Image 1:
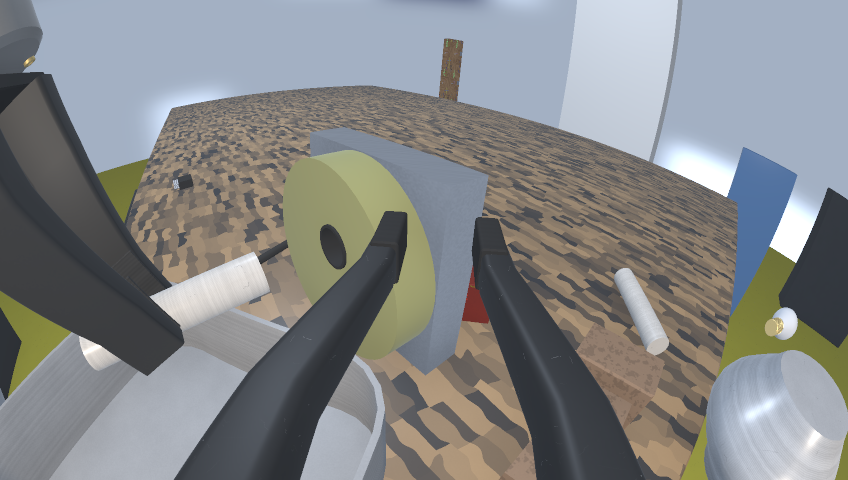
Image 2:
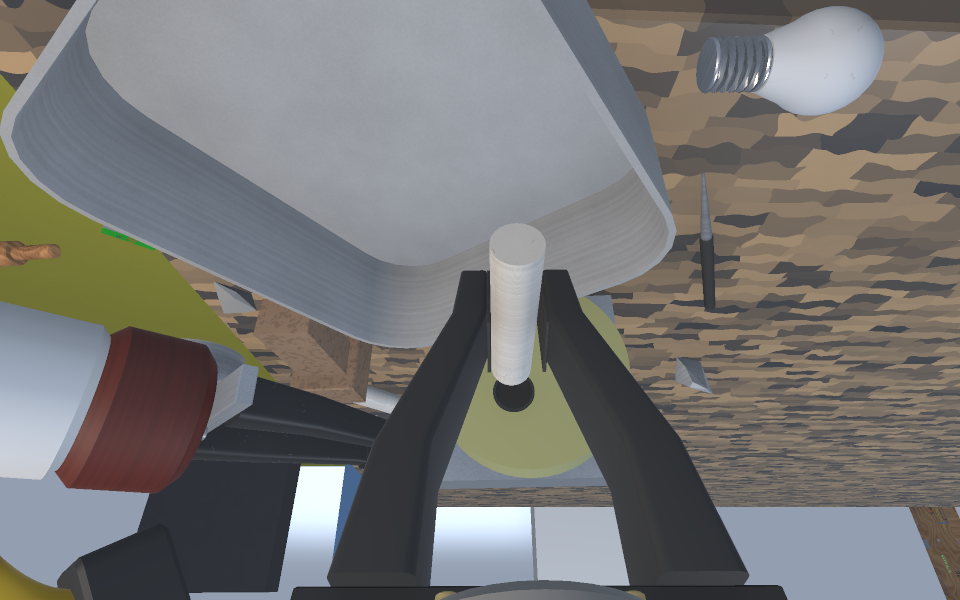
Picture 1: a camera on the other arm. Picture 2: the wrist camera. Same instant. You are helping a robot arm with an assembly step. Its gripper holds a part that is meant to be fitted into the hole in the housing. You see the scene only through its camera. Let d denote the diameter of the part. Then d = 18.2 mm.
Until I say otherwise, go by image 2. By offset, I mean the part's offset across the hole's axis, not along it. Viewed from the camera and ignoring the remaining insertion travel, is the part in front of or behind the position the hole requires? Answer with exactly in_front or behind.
in_front
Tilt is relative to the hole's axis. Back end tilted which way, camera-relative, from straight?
Away from the camera.
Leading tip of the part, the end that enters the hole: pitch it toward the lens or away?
Away
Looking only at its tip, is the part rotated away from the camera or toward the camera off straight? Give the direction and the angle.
Toward the camera, 5°
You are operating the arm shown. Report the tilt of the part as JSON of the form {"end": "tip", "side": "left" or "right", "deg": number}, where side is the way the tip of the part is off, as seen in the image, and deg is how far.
{"end": "tip", "side": "left", "deg": 4}
